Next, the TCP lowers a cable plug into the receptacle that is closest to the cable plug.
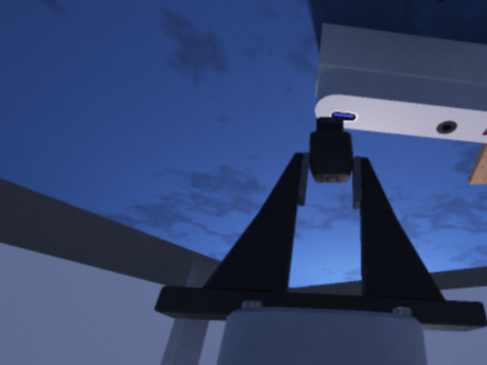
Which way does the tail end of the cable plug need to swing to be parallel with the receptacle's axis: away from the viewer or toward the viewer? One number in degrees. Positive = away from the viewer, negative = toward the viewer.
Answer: 0
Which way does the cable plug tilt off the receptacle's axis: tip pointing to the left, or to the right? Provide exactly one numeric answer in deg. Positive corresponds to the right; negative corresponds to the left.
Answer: -4
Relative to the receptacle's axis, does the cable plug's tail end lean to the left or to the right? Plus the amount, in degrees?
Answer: right, 4°
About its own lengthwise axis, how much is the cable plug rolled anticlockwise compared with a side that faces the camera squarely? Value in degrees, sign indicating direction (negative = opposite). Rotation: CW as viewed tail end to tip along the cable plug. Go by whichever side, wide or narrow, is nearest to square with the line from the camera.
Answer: -5
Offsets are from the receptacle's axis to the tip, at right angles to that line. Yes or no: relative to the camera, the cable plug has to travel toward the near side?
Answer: No
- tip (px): (329, 120)
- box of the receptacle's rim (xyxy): [330, 111, 356, 121]
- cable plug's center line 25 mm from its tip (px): (331, 168)
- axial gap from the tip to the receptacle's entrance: 10.8 mm
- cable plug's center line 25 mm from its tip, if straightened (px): (327, 168)
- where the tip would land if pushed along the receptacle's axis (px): (330, 103)
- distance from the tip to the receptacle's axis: 10.2 mm
